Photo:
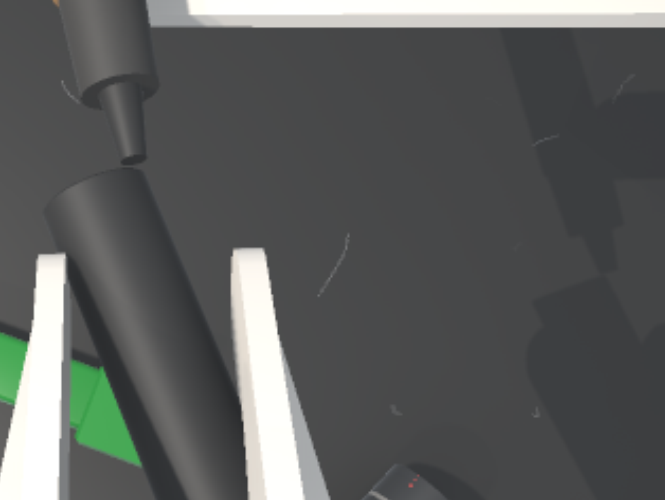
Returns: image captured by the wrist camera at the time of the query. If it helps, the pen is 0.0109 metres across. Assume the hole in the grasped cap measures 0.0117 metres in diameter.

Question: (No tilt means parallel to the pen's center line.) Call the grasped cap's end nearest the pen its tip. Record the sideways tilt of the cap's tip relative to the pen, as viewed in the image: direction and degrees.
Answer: Left, 11°
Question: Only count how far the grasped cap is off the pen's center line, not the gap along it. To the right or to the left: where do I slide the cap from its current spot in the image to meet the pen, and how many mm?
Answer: To the right, 5.6 mm
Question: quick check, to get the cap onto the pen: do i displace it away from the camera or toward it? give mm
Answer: toward the camera, 5.1 mm
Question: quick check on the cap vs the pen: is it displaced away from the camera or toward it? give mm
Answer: away from the camera, 5.1 mm
